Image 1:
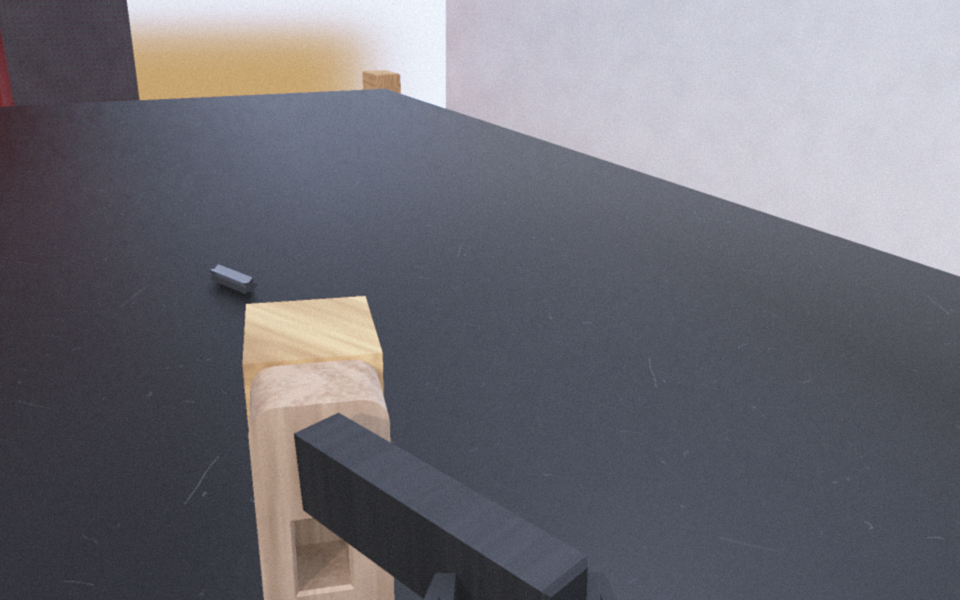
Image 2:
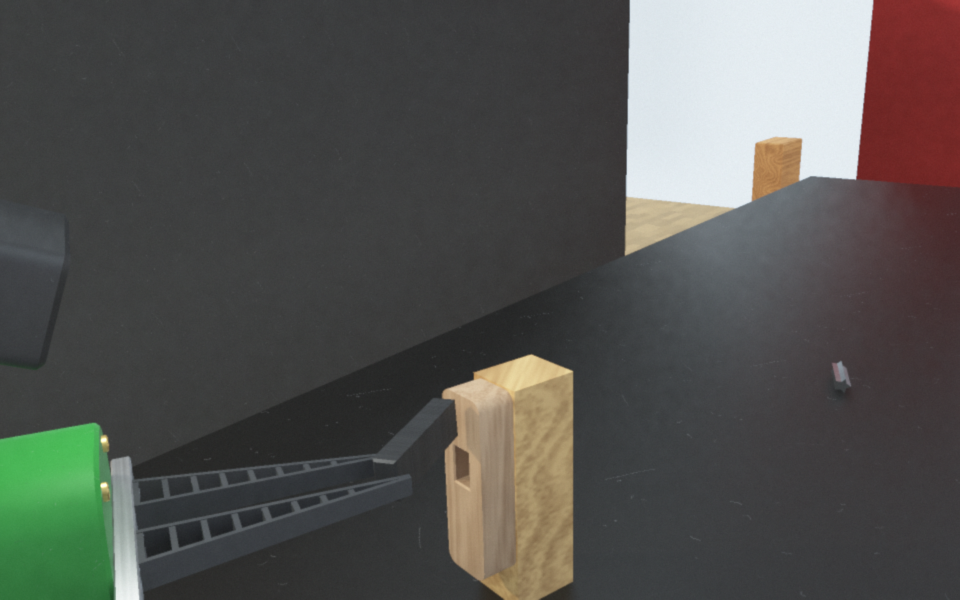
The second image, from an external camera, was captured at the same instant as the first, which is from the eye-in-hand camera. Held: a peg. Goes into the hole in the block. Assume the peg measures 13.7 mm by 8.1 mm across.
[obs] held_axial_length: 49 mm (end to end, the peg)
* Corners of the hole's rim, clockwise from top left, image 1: (293, 523), (347, 517), (350, 586), (299, 593)
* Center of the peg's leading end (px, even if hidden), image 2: (446, 415)
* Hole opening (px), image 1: (323, 555)
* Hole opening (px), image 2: (461, 467)
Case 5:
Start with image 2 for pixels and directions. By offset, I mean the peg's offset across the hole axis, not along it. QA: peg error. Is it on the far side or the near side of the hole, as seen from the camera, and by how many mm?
Near side, 11 mm
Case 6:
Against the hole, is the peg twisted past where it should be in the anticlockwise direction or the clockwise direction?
anticlockwise
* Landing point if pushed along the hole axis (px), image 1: (315, 441)
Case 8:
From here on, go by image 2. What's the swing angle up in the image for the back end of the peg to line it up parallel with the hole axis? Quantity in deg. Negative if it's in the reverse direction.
16
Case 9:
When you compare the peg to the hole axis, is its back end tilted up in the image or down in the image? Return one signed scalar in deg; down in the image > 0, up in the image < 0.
16
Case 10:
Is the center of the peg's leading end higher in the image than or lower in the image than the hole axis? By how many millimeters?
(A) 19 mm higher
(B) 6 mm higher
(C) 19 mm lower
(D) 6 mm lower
A
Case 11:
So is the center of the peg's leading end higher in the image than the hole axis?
Yes
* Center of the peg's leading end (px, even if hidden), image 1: (317, 459)
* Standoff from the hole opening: 5 mm
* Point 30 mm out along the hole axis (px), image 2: (391, 494)
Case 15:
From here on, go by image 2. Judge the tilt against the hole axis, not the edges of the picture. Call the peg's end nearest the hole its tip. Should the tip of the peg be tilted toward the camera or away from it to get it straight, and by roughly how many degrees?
Toward the camera, 28°
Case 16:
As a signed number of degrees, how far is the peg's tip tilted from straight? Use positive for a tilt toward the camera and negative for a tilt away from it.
-28°
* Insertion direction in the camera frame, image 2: [0.79, -0.20, 0.58]
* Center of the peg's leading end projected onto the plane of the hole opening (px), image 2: (459, 411)
